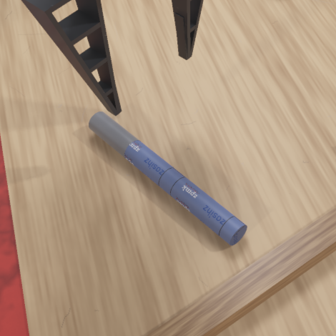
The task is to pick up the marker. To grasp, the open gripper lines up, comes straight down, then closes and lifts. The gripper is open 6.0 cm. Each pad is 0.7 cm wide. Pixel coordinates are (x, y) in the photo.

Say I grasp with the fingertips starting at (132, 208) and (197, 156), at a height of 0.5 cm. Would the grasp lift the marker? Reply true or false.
true
